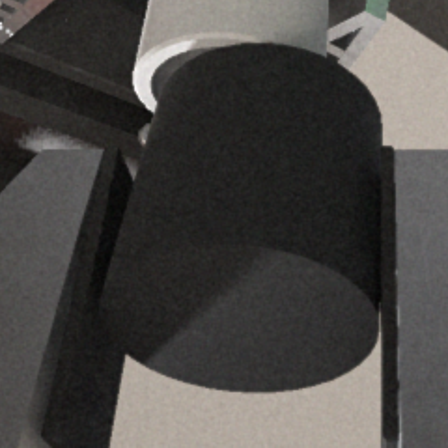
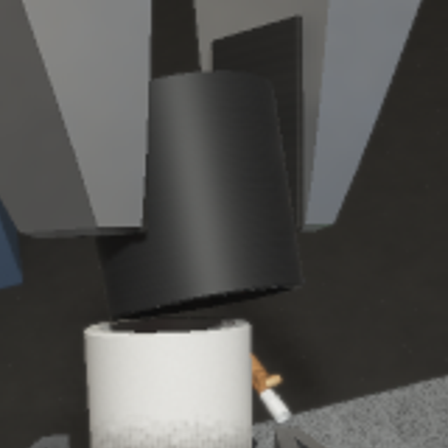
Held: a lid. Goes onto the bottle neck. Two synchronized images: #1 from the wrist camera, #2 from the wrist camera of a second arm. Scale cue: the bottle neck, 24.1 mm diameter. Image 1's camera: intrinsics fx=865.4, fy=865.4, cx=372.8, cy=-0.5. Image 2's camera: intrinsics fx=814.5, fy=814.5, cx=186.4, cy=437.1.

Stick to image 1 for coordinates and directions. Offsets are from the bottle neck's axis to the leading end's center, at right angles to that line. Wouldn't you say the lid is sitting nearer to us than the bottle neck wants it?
No

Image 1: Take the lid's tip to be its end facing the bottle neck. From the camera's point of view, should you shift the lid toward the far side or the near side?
The near side
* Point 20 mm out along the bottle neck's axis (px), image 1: [210, 243]

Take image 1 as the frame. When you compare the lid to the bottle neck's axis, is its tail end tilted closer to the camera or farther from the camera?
Closer
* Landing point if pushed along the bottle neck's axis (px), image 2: [206, 322]
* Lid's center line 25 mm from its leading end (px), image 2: [176, 128]
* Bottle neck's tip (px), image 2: [167, 325]
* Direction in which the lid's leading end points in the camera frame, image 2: [0.17, 0.98, 0.10]
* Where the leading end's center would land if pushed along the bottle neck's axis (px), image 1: [271, 105]
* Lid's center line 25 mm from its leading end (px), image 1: [243, 302]
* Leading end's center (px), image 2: [206, 303]

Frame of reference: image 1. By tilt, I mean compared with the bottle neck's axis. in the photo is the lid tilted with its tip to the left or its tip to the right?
right

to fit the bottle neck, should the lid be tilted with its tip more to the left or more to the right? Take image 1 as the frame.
left
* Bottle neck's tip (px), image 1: [229, 93]
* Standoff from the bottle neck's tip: 2.8 mm
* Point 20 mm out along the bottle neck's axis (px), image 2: [162, 180]
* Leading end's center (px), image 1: [270, 123]

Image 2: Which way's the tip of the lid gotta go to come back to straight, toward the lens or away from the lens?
Away
